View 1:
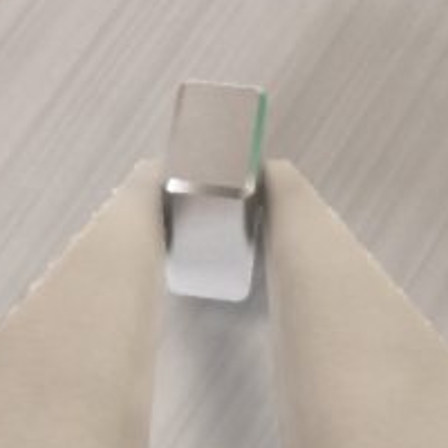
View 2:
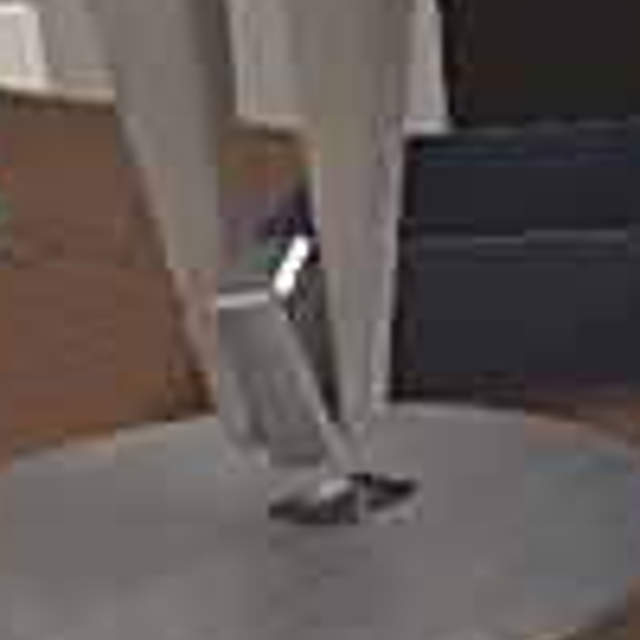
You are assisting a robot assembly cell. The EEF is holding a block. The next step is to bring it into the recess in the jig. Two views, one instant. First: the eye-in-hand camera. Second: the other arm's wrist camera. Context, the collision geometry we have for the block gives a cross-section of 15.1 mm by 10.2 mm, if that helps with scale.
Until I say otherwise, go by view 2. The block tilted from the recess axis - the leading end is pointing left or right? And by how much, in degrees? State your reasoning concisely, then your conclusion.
Leading end at (320, 437)
20 mm back along its center line: (271, 305)
If it were straight, that would be at (303, 286)
The difference has a component of 34.2 px left
At about 7.99 px/mm, that's 34.2 / 7.99 = 4.3 mm
Its top leans asin(4.3 / 20) = 12° that way, so its leading end points right
=> 12° right

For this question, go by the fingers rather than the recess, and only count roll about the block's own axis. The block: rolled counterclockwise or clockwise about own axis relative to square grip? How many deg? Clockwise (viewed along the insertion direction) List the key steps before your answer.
Across its leading end, its midline runs from (290, 441) to (350, 432)
Square in the fingers, that would run from (289, 444) to (351, 430)
So it's rolled about 8° clockwise
=> 8° clockwise

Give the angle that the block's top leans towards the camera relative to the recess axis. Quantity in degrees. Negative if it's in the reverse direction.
13

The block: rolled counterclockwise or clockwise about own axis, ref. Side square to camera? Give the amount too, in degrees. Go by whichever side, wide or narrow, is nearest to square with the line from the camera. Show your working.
Across its leading end, its midline runs from (290, 441) to (350, 432)
Square to the camera, that would run from (290, 448) to (350, 425)
So it's rolled about 24° clockwise
=> 24° clockwise

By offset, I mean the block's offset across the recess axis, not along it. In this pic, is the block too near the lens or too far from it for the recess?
Too far

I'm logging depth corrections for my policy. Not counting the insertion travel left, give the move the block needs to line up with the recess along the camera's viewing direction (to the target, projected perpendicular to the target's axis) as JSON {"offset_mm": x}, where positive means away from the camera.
{"offset_mm": -8.1}

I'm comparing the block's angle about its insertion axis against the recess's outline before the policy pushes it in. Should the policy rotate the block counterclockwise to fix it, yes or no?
No.

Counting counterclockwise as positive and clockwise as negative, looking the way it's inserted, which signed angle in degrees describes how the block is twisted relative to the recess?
27°
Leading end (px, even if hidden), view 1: (215, 246)
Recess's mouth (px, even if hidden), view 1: (196, 204)
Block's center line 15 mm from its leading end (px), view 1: (215, 183)
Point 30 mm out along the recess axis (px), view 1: (145, 130)
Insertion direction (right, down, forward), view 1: [0.17, 0.39, 0.90]
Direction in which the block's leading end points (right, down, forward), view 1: [0.00, 0.63, 0.78]
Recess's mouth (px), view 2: (344, 500)
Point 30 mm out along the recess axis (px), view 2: (319, 268)
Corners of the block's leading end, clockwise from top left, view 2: (301, 413), (361, 404), (340, 462), (278, 470)
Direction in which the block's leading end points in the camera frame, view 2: [0.26, 0.78, 0.57]
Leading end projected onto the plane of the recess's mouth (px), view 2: (325, 482)
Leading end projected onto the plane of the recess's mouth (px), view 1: (223, 258)

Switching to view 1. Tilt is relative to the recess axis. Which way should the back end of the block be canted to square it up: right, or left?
It should be canted left.

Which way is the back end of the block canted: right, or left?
It's canted right.
